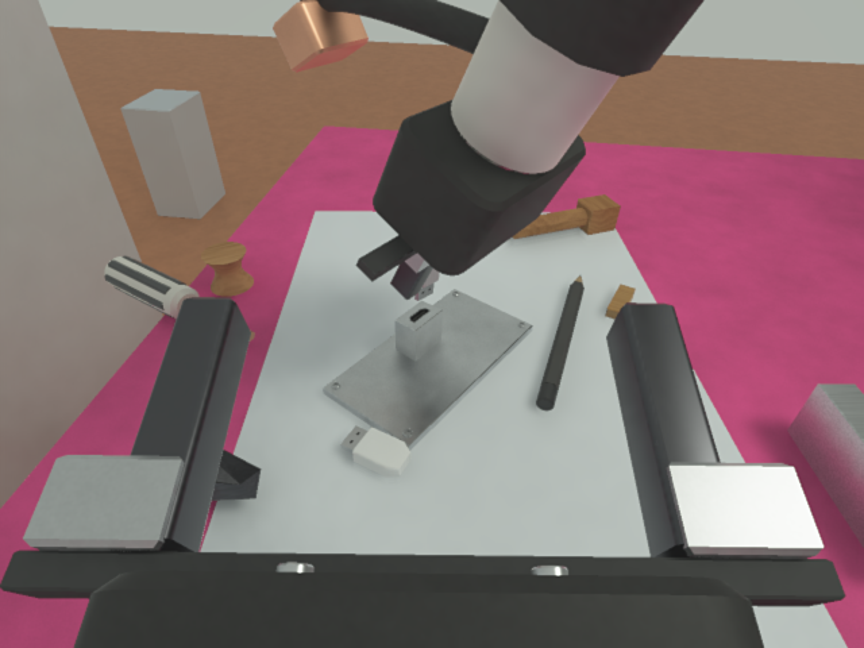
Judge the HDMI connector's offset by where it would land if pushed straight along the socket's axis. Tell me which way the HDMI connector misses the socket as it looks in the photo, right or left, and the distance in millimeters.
Right, 2.4 millimeters
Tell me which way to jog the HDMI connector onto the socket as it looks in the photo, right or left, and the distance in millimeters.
Left, 2.4 millimeters
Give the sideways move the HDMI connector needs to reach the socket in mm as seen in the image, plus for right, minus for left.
-2.4 mm
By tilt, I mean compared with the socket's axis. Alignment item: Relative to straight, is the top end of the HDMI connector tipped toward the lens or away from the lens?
The top end is tipped 9° away from the lens.
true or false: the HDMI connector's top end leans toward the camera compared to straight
false
